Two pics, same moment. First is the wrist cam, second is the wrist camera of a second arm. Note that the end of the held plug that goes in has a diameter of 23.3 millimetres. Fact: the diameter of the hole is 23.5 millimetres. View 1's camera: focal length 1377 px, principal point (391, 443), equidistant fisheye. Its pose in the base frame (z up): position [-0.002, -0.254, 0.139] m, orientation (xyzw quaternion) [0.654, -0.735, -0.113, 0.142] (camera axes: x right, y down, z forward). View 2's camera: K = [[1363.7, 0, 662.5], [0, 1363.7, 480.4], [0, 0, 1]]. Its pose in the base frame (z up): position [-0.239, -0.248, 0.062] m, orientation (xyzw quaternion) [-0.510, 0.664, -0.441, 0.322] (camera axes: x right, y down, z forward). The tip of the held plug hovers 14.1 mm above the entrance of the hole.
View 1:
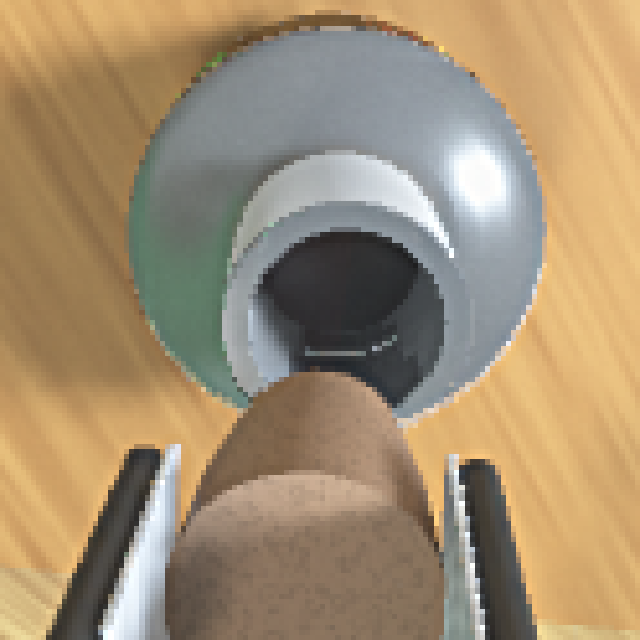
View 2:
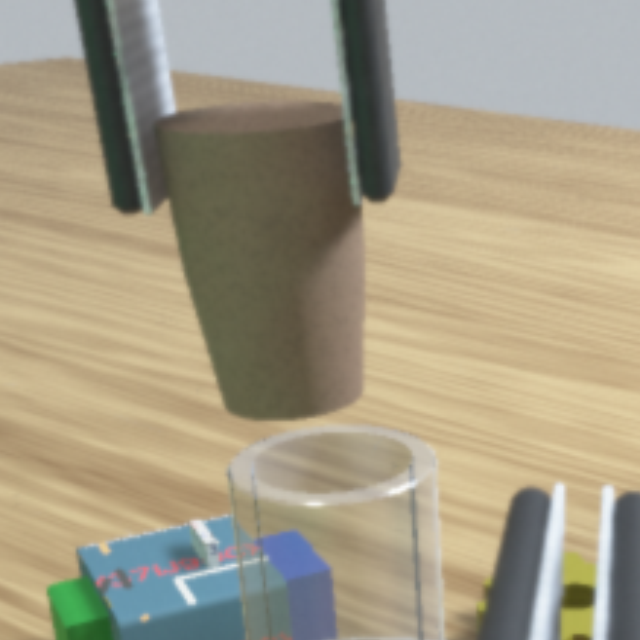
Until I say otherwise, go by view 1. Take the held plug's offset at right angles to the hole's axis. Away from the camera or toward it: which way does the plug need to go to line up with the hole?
toward

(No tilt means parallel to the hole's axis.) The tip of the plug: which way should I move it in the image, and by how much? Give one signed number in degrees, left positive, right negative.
2°

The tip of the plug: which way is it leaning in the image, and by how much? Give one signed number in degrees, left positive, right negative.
-2°
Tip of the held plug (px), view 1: (318, 449)
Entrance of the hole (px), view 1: (346, 326)
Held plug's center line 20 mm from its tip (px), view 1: (312, 522)
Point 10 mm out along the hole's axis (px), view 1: (349, 350)
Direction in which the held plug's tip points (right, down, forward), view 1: [-0.02, -0.35, 0.94]
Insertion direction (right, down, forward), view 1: [-0.06, -0.35, 0.93]
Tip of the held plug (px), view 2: (294, 396)
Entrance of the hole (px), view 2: (332, 461)
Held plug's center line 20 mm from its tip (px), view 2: (274, 253)
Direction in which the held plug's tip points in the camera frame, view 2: [0.02, 0.91, 0.41]
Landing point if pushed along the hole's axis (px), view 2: (303, 490)
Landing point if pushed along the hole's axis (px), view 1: (317, 408)

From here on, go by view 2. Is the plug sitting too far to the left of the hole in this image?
Yes

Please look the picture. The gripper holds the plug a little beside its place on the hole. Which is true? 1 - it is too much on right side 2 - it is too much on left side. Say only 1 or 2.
2
